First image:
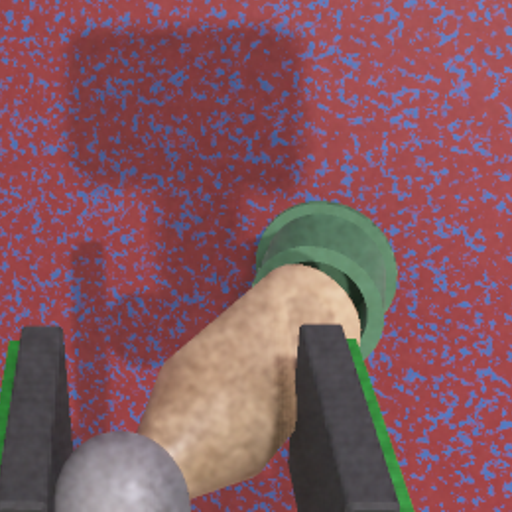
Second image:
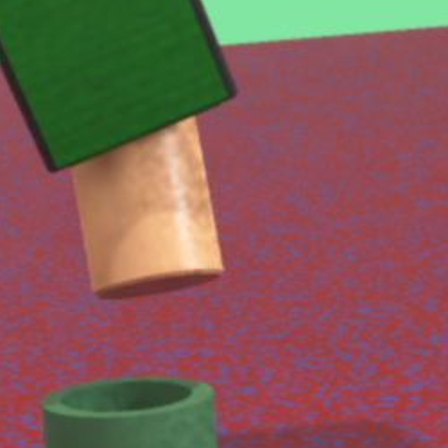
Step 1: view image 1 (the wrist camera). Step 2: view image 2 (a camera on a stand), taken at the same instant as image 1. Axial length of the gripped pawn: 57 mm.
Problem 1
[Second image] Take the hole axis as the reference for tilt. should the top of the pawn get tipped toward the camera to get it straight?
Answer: yes
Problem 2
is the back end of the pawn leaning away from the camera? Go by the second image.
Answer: yes
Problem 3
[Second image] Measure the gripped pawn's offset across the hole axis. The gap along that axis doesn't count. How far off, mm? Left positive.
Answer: -5.3 mm
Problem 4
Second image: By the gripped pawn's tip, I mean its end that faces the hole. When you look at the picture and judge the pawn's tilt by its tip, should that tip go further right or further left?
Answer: The tip should go further left.
